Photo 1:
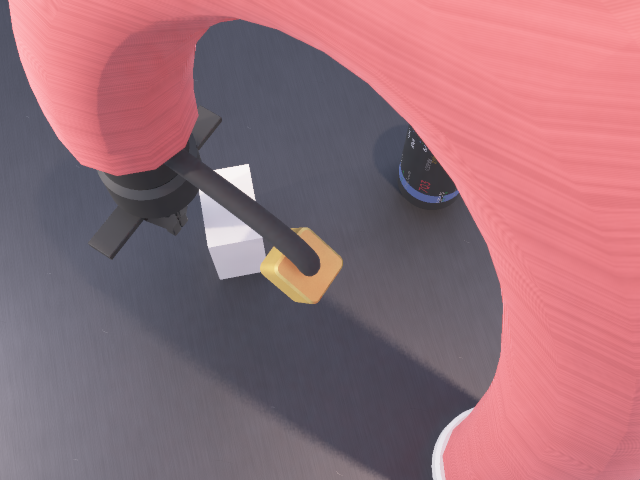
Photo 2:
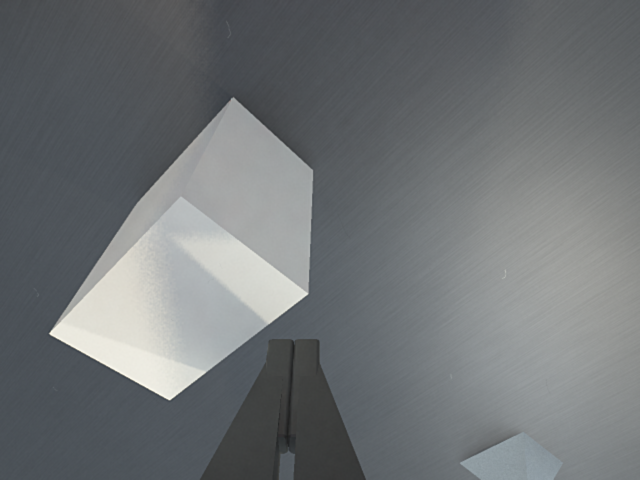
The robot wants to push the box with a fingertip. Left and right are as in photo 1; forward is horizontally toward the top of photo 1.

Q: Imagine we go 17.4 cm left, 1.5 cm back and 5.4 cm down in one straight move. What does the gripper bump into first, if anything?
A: Nothing
